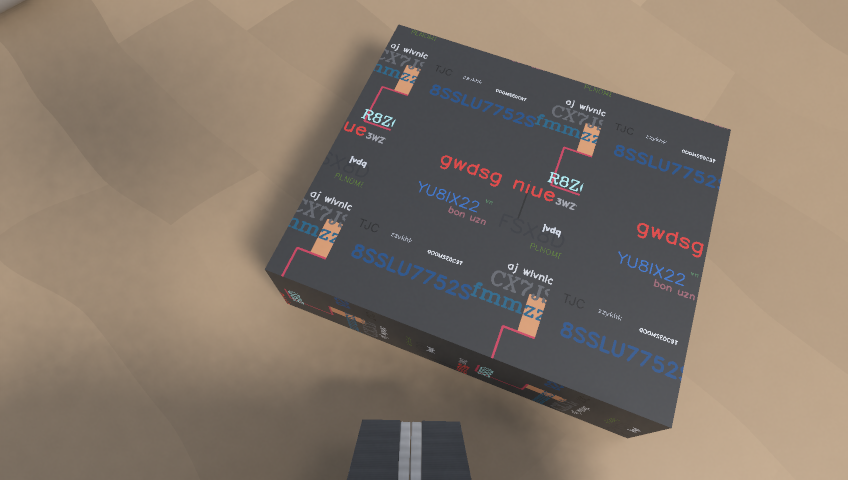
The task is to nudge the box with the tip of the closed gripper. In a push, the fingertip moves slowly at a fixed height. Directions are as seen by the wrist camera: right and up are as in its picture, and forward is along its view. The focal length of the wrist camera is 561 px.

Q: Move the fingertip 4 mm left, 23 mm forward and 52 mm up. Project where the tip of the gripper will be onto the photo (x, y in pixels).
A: (397, 214)

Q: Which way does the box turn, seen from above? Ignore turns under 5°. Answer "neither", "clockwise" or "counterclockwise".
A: clockwise

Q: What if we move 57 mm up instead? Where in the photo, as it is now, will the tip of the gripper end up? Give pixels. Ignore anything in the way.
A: (410, 189)

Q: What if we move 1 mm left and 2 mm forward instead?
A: (408, 439)
